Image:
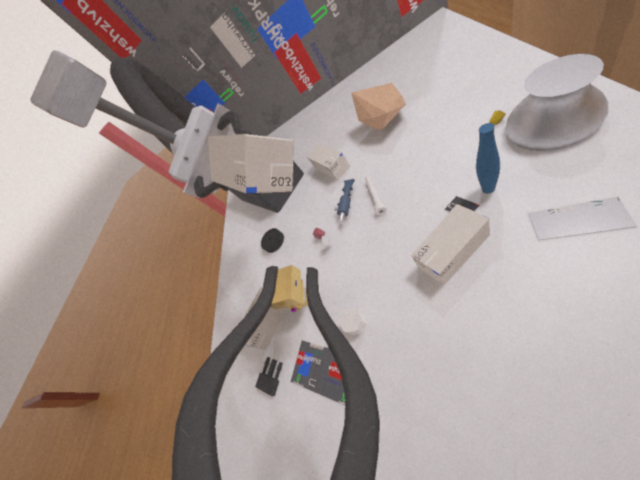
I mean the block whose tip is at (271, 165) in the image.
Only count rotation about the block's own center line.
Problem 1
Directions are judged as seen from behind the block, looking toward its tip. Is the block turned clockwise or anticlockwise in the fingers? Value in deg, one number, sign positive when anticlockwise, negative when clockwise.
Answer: -24
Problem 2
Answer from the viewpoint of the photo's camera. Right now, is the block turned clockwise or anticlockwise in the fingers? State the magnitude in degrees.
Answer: 24° anticlockwise
